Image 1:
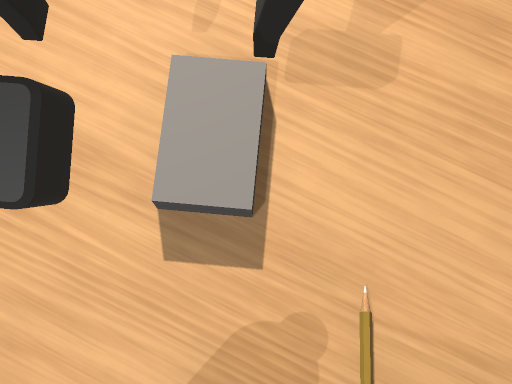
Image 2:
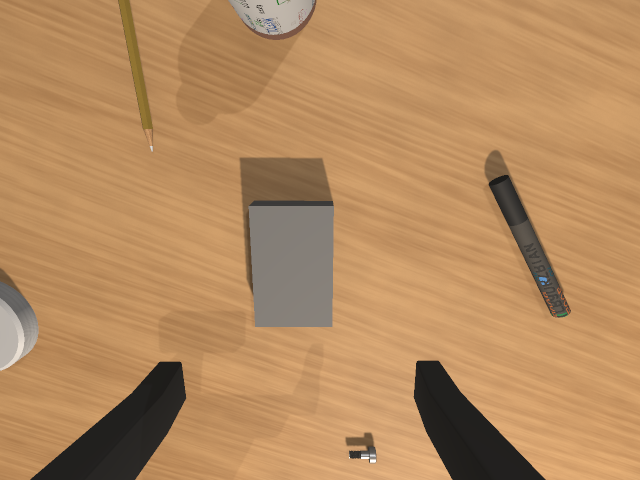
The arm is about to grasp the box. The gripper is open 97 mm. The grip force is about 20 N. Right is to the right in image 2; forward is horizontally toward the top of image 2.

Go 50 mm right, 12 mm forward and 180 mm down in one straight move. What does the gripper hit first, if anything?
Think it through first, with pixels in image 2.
Path of the gripper's tip: (299, 380) to (367, 238)
Height above the table: 177 mm to -2 mm
After 159 mm, a finger hits the box at (302, 260).
Answer: The box
